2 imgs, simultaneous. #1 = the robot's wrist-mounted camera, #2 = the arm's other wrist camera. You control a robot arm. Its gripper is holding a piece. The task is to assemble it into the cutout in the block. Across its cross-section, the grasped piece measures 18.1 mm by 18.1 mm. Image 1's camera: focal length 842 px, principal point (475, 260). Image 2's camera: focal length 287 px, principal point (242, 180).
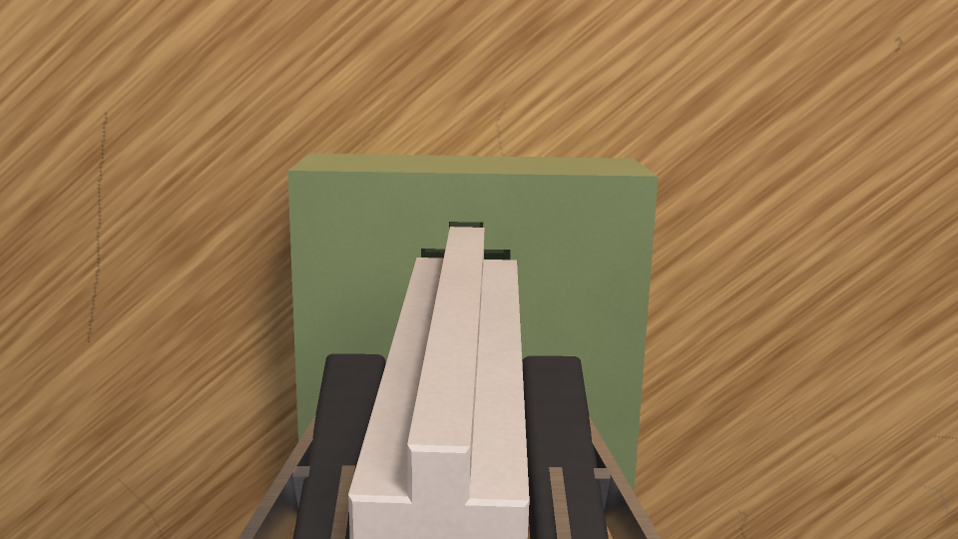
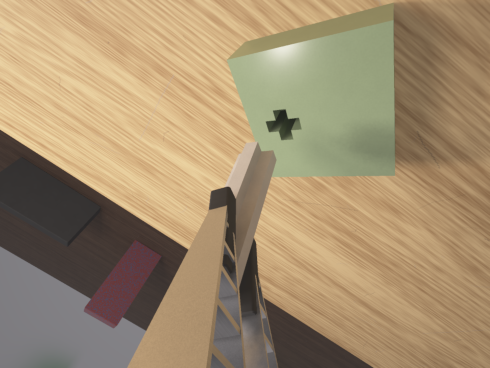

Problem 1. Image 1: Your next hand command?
Swing the piece's rear end 3° right and 4° toward the top of the picture, pivoting on its leading end. Move the piece 6.0 mm toward the bottom of the picture. Then push it straight in.
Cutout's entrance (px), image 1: (465, 265)
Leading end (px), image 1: (466, 273)
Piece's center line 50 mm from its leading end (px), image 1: (451, 411)
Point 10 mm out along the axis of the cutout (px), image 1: (465, 278)
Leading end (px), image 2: (257, 156)
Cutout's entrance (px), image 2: (283, 125)
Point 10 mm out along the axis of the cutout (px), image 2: (278, 135)
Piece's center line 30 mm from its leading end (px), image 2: (241, 201)
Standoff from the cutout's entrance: 27.3 mm
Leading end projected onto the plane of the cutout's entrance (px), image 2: (273, 126)
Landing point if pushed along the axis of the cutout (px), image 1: (465, 238)
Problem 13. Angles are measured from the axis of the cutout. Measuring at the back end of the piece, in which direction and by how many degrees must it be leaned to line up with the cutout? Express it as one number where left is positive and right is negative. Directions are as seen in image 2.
+5°
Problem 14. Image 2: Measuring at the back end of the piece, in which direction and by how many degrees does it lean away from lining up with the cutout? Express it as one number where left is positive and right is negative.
-5°
